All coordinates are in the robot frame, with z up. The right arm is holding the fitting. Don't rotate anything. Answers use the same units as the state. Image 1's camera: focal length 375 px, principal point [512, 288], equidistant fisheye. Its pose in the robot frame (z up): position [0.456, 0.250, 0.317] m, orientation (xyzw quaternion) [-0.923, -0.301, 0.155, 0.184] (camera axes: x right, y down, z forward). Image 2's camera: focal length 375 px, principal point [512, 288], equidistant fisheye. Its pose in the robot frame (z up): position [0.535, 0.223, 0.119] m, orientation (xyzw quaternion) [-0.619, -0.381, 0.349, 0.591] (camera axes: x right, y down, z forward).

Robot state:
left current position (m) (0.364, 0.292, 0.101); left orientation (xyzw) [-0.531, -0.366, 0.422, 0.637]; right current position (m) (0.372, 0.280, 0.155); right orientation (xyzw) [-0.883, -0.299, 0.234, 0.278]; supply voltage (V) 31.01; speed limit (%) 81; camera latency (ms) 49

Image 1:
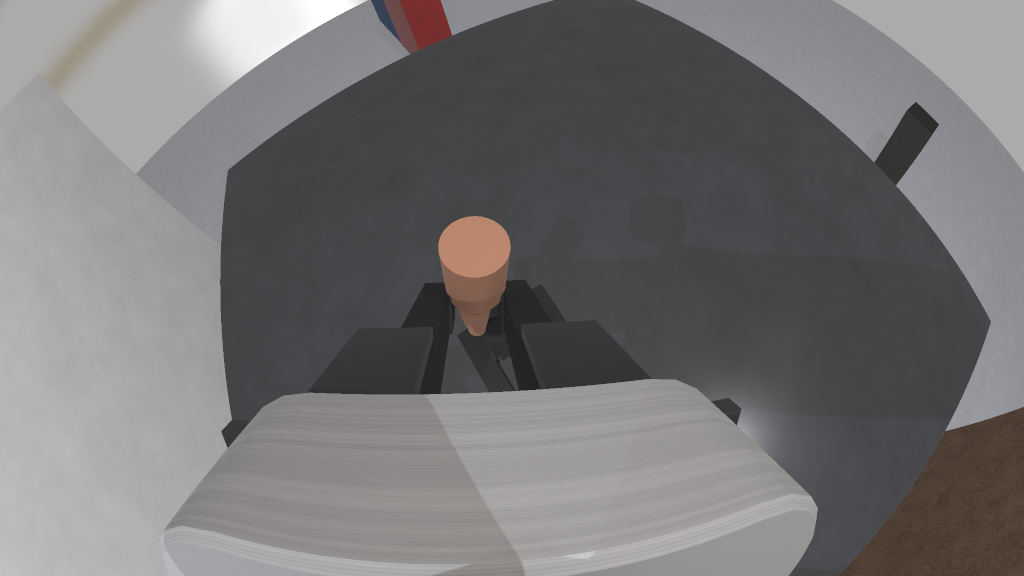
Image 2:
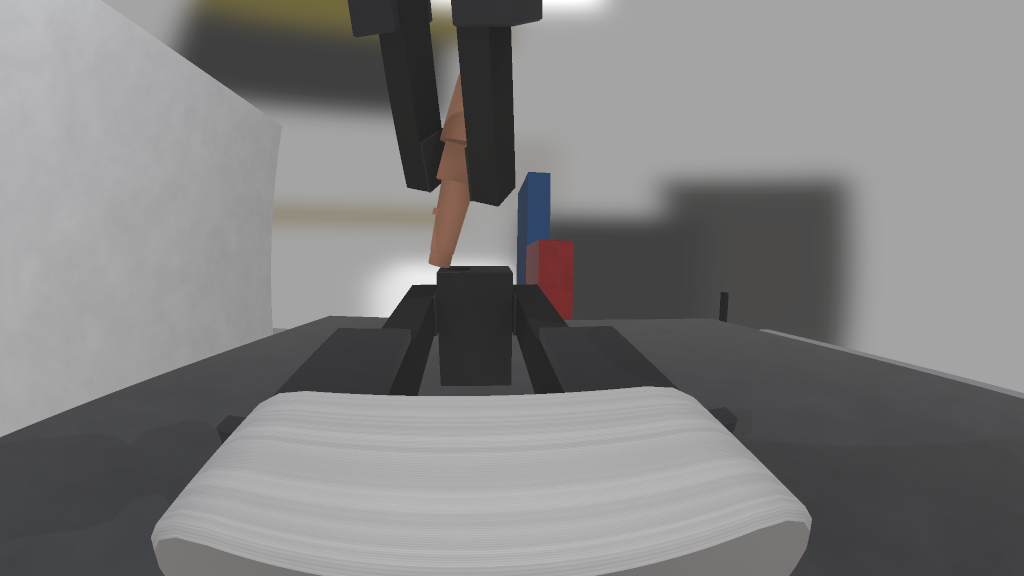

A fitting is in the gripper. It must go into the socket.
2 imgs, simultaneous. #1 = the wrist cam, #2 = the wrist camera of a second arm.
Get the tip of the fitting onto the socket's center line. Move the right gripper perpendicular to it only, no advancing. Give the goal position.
(0.379, 0.287, 0.155)
